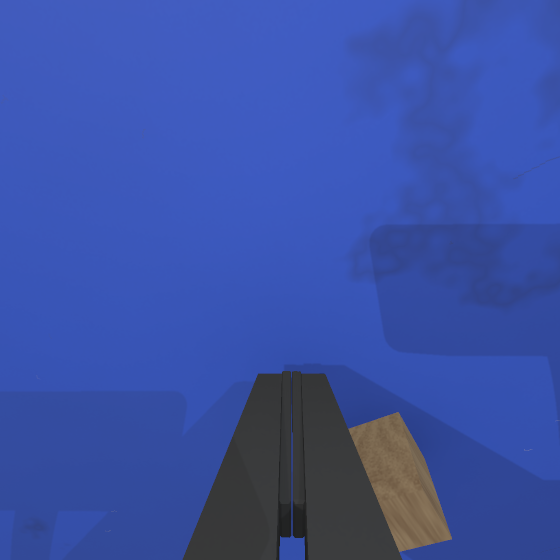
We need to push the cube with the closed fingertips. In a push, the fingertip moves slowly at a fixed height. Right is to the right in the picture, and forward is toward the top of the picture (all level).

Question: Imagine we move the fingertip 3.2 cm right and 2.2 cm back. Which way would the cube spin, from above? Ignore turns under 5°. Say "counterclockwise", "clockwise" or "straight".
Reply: clockwise
